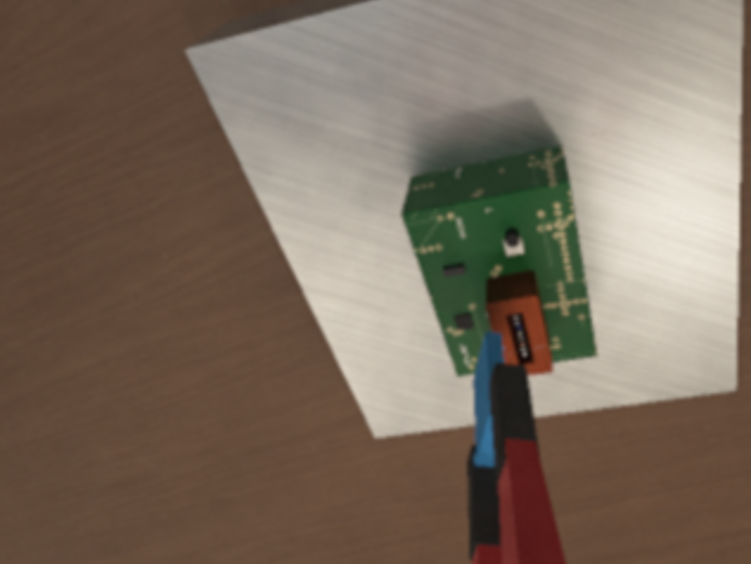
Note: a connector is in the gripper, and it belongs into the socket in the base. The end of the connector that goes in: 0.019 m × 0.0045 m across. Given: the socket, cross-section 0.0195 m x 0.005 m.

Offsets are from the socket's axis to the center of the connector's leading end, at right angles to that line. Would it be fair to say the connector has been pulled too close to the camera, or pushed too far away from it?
pushed

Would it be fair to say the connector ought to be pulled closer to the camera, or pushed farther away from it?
pulled

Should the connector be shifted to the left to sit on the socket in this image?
No

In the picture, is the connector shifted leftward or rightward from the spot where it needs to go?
It's shifted leftward.

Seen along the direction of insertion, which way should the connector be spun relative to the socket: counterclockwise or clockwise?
It should be spun counterclockwise.

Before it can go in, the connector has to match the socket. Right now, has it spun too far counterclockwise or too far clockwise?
clockwise
